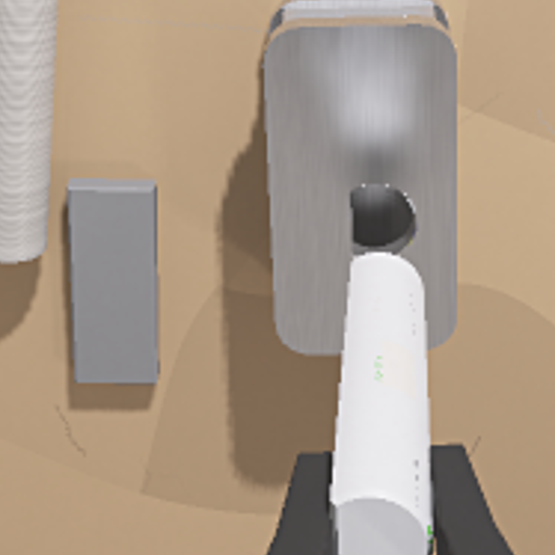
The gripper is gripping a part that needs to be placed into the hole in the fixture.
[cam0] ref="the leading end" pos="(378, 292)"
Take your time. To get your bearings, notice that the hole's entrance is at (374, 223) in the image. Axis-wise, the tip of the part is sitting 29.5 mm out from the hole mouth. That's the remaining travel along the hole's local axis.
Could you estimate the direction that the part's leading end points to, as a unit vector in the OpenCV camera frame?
[-0.01, -0.26, 0.97]
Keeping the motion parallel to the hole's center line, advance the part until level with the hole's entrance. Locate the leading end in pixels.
(374, 223)
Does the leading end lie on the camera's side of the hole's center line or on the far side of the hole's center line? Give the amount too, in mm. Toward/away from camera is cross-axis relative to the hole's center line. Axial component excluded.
0.0 mm
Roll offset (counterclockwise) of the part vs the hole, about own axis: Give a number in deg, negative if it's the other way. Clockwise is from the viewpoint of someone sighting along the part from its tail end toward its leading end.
1
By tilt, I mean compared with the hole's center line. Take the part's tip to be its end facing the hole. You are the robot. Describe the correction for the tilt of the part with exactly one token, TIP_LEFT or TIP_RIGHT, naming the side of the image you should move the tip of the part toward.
TIP_LEFT
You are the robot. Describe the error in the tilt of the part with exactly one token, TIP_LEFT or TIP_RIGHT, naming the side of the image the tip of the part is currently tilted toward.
TIP_RIGHT
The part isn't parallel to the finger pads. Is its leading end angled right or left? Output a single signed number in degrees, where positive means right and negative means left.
2
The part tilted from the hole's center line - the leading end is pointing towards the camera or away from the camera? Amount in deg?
away, 3 deg
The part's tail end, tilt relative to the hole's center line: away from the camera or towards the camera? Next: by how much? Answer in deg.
towards, 3 deg
